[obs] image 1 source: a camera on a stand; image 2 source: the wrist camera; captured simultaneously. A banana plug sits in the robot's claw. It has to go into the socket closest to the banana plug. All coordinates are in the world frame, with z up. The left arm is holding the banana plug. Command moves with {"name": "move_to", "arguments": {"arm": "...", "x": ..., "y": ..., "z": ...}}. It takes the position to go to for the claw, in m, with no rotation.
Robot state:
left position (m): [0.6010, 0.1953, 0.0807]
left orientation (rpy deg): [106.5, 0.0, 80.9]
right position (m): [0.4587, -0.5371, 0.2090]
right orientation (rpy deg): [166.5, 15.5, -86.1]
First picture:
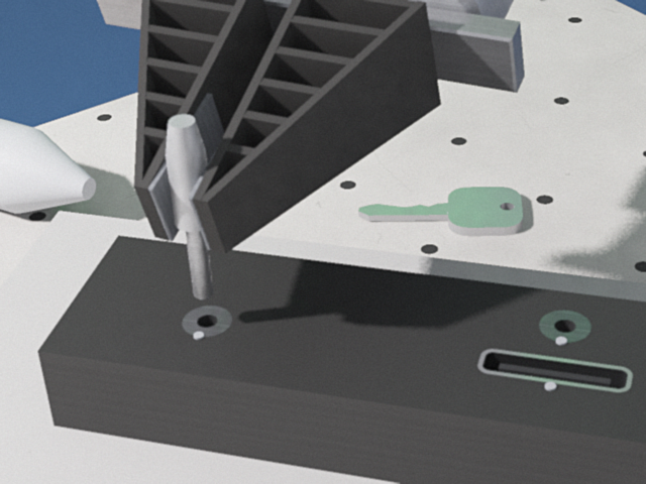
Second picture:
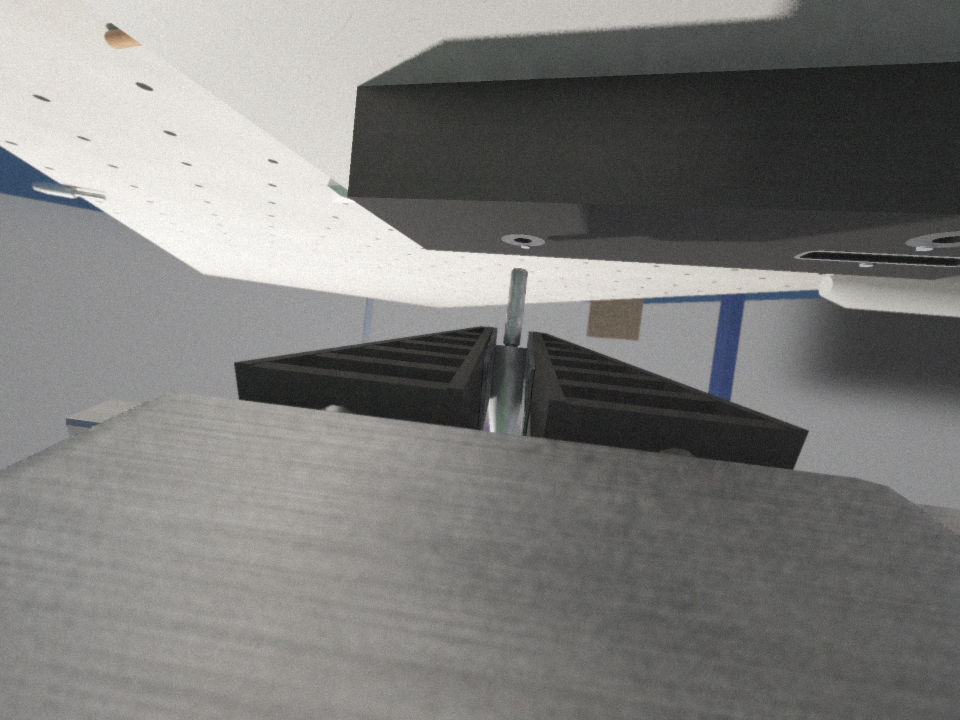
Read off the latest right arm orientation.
[166.5, 15.5, -86.1]

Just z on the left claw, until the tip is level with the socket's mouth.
{"name": "move_to", "arguments": {"arm": "left", "x": 0.6010, "y": 0.1953, "z": 0.0741}}
